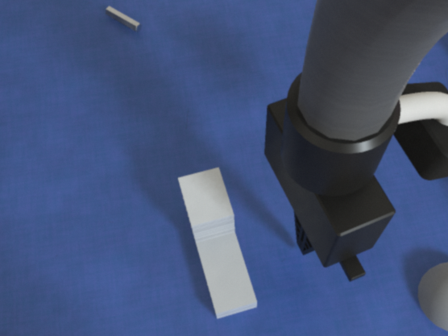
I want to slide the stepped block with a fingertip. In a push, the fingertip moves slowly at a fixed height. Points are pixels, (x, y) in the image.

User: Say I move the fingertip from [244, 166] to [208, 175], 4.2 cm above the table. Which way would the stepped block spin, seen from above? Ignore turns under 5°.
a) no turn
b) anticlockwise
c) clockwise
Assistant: b

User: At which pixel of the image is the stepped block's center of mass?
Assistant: [213, 230]
